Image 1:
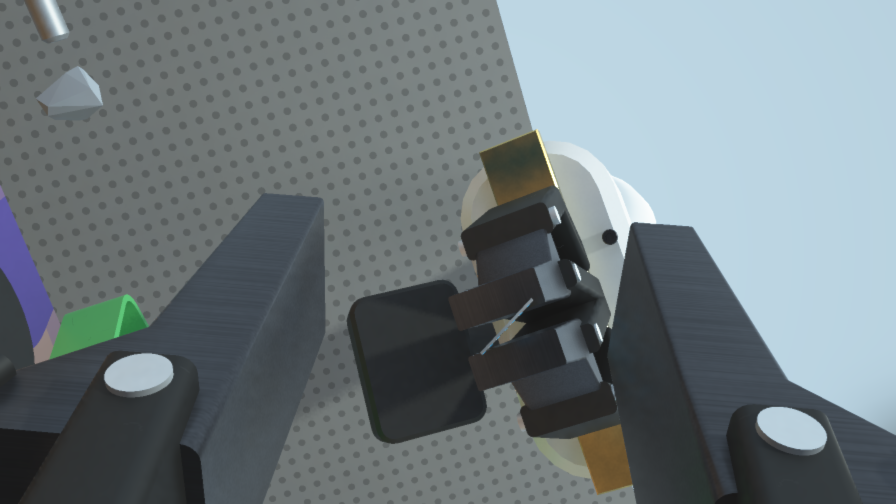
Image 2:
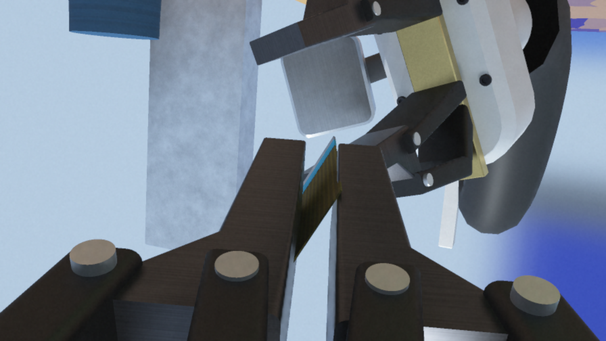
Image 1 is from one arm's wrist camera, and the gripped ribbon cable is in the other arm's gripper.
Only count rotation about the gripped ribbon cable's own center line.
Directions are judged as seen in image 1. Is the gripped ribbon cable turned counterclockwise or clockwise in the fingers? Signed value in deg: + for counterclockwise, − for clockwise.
28
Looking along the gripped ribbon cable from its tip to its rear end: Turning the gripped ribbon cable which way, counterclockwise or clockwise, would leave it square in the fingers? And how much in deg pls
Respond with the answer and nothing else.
Clockwise, 28°
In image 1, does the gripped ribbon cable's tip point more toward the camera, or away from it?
Toward
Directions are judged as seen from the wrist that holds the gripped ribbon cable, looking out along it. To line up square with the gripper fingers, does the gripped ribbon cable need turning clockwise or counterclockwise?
Counterclockwise
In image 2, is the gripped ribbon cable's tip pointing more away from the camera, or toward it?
Away
